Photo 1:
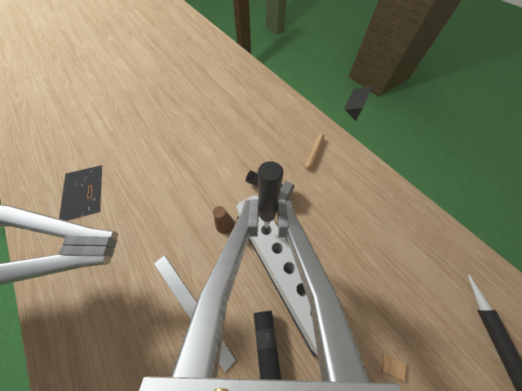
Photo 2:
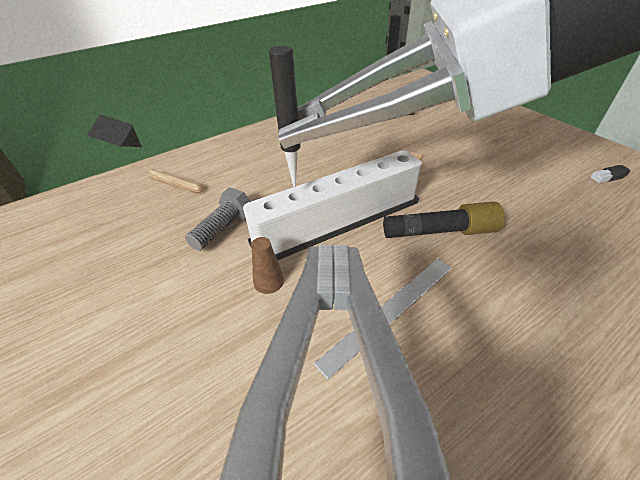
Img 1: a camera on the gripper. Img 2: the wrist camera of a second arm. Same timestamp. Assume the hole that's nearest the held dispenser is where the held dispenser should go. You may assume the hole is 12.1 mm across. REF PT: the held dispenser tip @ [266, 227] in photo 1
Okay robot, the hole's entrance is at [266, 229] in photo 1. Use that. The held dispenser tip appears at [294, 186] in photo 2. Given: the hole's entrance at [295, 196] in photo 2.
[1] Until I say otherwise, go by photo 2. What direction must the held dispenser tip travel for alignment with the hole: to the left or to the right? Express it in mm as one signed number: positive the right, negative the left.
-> 0
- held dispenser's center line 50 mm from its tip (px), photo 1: [267, 208]
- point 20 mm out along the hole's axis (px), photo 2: [293, 177]
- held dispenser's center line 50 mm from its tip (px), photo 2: [289, 132]
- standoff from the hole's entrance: 11 mm
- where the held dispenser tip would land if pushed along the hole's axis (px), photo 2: [295, 196]
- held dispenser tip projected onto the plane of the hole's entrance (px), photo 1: [266, 230]
